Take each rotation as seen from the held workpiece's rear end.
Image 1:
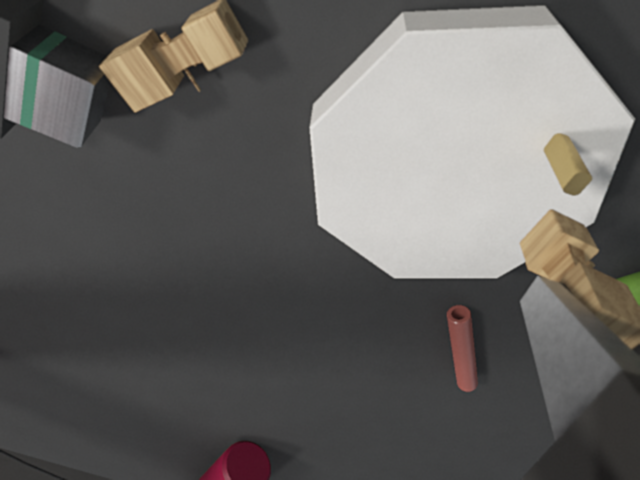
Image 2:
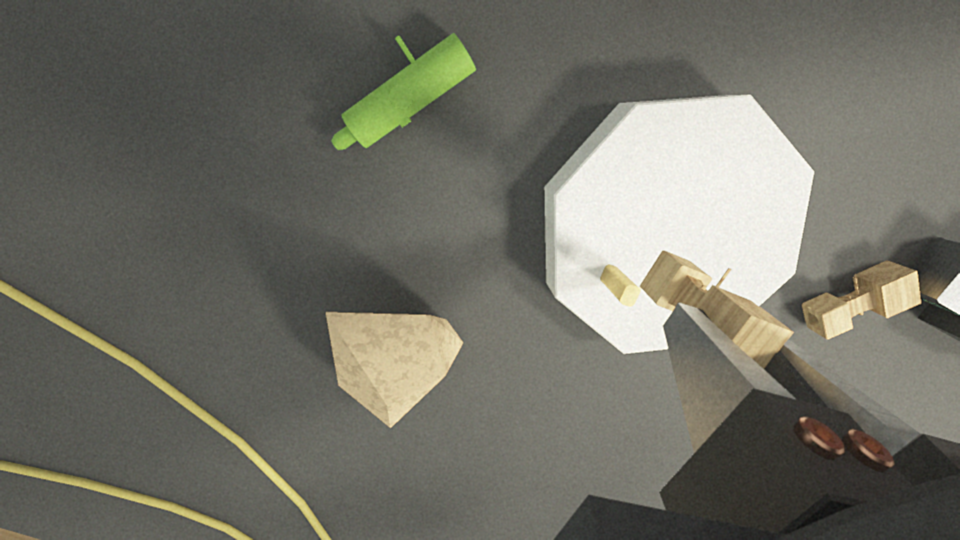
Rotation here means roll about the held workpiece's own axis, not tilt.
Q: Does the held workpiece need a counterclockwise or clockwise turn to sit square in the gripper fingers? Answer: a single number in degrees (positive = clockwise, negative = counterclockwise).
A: -5

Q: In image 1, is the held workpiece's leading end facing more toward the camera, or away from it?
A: away

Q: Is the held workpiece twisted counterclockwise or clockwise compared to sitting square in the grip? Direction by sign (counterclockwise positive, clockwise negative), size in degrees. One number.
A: -5
